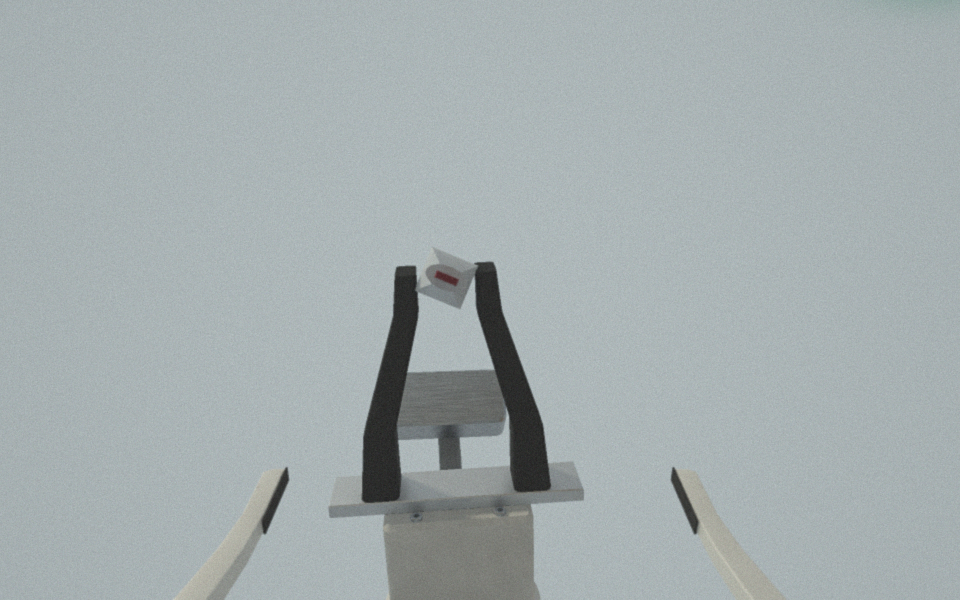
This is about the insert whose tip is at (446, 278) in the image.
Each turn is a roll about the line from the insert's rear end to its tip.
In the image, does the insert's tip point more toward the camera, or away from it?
Toward
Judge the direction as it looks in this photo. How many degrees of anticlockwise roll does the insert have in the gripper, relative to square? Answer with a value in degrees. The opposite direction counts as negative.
-25
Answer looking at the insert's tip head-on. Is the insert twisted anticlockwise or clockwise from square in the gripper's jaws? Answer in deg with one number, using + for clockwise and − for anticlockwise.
+25
